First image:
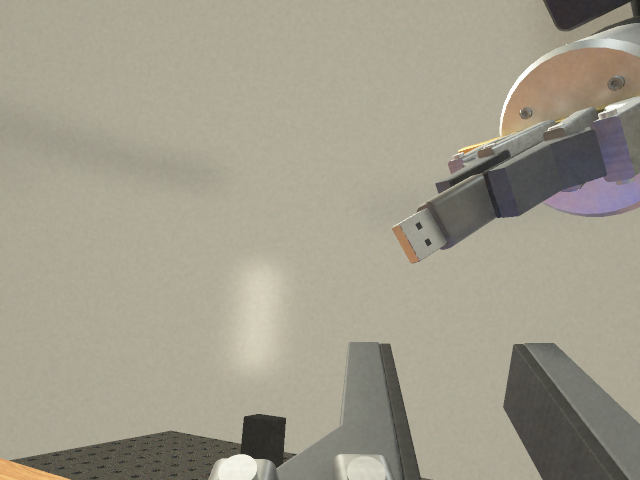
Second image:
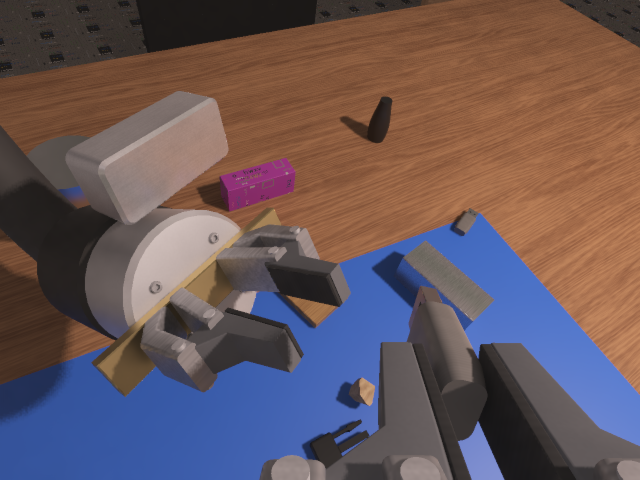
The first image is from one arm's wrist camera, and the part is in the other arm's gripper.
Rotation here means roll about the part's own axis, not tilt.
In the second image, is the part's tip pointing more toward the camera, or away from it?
Away
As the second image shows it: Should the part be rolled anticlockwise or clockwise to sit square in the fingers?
Anticlockwise
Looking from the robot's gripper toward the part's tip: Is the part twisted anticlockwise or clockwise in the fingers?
Clockwise
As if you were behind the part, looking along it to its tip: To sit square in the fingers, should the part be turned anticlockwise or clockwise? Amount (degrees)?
Anticlockwise, 12.6°
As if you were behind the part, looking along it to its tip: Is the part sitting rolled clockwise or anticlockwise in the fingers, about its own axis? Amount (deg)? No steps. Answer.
Clockwise, 12.6°
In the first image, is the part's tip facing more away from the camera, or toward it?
Toward
